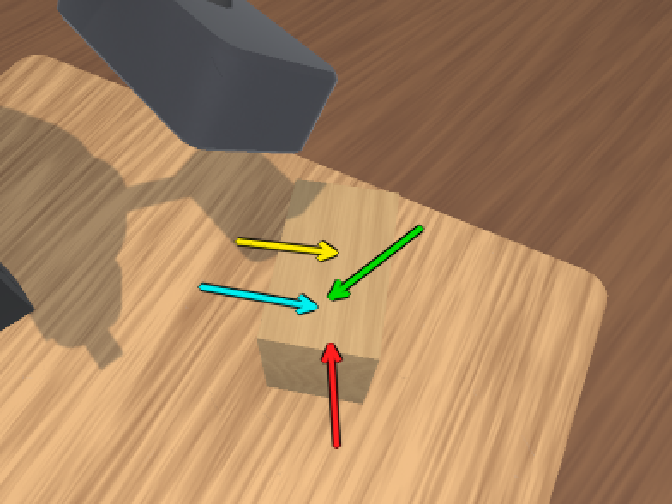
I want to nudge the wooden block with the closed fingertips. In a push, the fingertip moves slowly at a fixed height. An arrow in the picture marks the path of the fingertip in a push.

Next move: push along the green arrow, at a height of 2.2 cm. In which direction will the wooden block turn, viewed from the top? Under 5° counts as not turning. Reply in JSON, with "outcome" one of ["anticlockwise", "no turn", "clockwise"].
{"outcome": "anticlockwise"}
